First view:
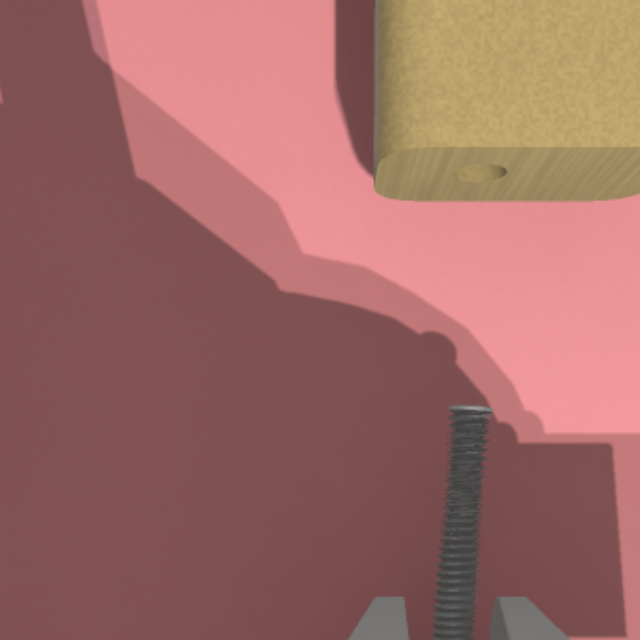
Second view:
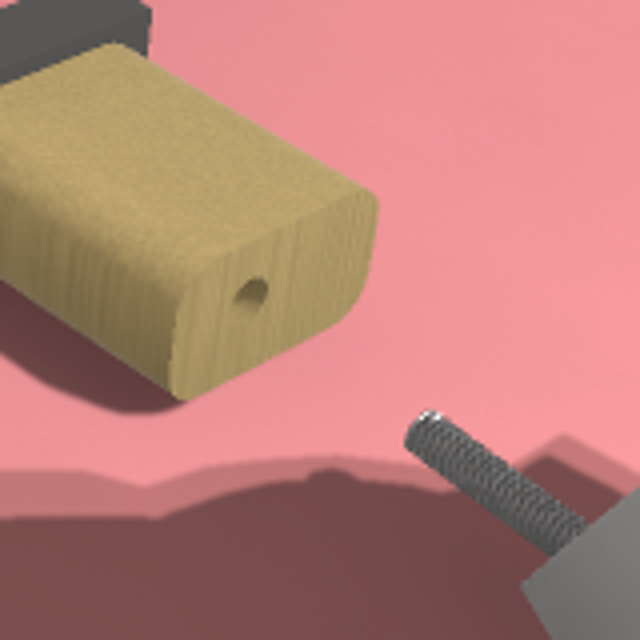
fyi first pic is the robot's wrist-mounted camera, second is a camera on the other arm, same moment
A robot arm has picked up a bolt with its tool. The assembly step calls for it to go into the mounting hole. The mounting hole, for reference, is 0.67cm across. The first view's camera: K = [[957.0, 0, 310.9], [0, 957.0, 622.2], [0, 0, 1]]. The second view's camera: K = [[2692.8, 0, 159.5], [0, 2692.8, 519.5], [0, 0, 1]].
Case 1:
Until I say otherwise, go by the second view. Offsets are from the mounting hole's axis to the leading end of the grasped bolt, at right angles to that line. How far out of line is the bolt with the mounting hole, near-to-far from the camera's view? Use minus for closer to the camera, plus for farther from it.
+1.3 mm

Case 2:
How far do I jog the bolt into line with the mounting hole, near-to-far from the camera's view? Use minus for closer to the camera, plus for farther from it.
-1.3 mm

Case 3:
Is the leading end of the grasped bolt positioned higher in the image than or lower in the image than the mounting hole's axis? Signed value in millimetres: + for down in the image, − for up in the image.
1.8

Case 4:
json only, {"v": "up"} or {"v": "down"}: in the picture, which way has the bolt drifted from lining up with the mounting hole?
{"v": "down"}

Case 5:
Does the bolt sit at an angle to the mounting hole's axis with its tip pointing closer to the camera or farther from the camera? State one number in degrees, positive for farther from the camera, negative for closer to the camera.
1

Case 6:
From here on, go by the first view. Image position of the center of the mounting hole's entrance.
[480, 173]

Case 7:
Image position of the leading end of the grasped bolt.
[470, 406]

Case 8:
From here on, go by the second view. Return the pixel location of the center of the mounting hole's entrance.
[248, 301]

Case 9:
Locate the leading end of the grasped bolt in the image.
[420, 429]

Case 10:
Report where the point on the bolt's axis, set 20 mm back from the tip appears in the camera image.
[545, 522]

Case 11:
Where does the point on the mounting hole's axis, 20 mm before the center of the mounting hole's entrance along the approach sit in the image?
[369, 379]

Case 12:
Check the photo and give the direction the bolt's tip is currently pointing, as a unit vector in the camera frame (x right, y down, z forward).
[-0.66, -0.55, 0.52]

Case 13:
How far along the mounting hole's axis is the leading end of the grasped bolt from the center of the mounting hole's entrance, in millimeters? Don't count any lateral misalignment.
28.7 mm

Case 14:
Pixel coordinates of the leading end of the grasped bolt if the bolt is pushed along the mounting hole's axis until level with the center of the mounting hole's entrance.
[245, 316]

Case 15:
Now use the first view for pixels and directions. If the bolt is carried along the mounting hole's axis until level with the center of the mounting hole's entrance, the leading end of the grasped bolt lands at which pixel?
[475, 179]
